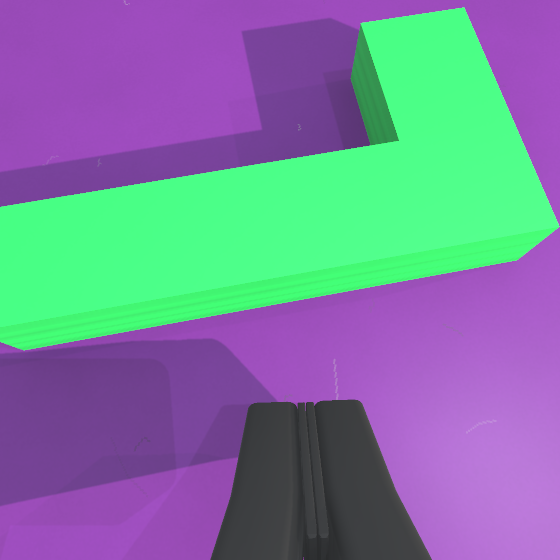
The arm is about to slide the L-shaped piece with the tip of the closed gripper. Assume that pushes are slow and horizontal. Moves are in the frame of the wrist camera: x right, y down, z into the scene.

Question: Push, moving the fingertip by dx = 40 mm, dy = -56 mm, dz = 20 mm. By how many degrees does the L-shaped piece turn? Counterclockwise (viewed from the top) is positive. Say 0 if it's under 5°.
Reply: 18

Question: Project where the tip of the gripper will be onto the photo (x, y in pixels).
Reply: (460, 185)

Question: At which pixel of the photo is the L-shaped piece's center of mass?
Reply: (305, 202)
